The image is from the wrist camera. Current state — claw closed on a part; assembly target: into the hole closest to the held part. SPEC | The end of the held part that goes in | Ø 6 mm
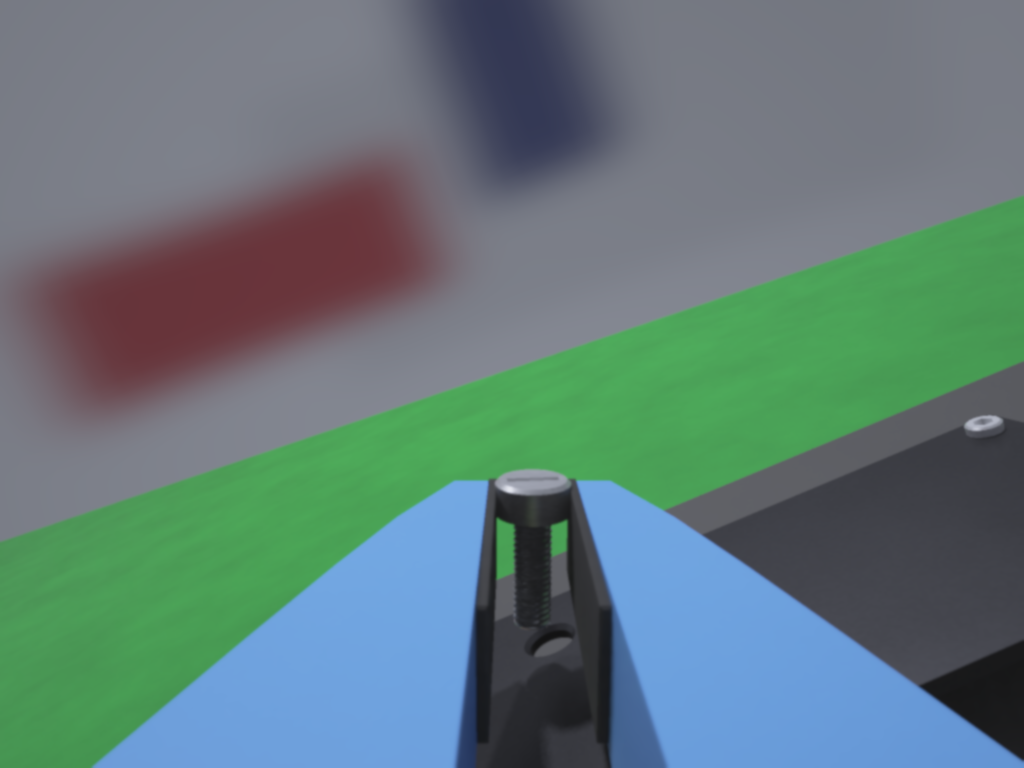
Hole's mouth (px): (549, 639)
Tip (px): (532, 621)
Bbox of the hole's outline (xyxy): [528, 625, 570, 653]
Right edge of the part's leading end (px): (550, 620)
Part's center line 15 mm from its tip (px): (532, 529)
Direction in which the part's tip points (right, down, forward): [0.00, 0.99, 0.17]
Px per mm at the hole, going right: 6.1
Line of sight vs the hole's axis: 61°
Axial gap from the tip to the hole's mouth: 7.4 mm
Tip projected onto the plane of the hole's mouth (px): (548, 662)
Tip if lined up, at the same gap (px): (534, 600)
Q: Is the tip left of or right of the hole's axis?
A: Left
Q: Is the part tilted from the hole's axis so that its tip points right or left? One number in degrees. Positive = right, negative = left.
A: -21
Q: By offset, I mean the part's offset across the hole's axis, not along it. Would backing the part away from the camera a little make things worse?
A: No
